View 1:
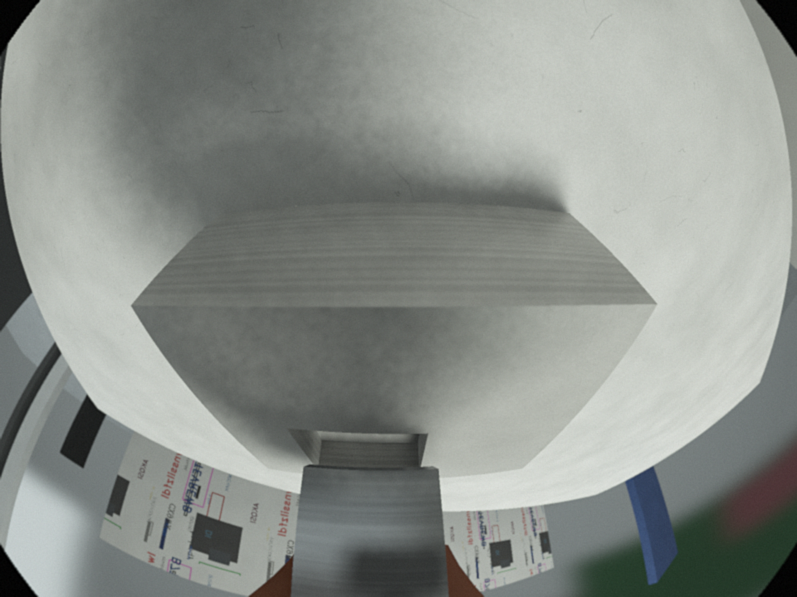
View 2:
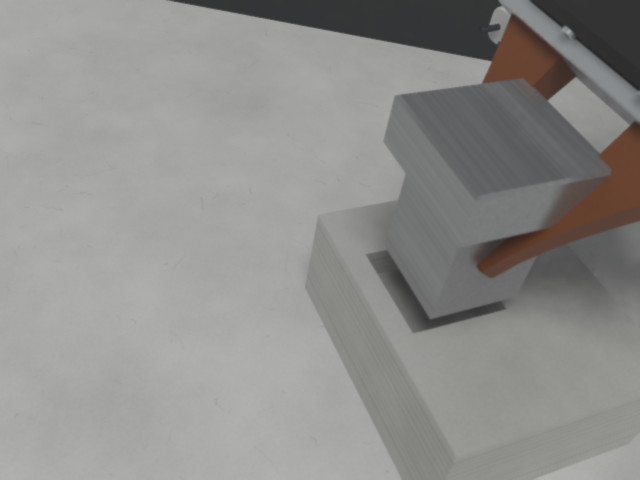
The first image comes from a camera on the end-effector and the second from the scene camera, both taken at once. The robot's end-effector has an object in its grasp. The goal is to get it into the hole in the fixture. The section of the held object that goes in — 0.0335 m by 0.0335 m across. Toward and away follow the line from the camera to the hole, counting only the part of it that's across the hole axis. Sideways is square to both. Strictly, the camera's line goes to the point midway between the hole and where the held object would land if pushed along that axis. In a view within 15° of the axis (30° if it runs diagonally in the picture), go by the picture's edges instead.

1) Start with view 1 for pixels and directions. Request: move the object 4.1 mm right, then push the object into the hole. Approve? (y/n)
No. That move goes the wrong way. Move the object 4.1 mm left. Then push it straight in.
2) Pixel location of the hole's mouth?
(362, 456)
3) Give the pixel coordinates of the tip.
(374, 481)
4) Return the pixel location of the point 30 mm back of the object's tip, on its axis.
(374, 578)
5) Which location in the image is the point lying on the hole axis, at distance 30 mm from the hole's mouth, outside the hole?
(357, 550)
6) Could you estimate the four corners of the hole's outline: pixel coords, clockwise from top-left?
(286, 428), (428, 433), (419, 473), (317, 469)
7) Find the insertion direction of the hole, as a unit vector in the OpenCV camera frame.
[0.00, -0.64, 0.77]
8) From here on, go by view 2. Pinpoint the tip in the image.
(448, 273)
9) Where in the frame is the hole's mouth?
(434, 281)
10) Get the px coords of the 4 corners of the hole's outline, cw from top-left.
(365, 254), (453, 235), (506, 309), (413, 333)
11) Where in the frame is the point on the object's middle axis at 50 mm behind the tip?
(492, 161)
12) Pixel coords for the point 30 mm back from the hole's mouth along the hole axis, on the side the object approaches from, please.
(457, 219)
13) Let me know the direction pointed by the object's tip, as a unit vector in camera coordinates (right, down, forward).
[-0.13, 0.70, 0.71]
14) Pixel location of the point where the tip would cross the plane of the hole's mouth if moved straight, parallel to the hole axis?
(442, 289)
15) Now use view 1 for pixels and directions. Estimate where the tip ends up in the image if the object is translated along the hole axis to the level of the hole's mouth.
(375, 456)
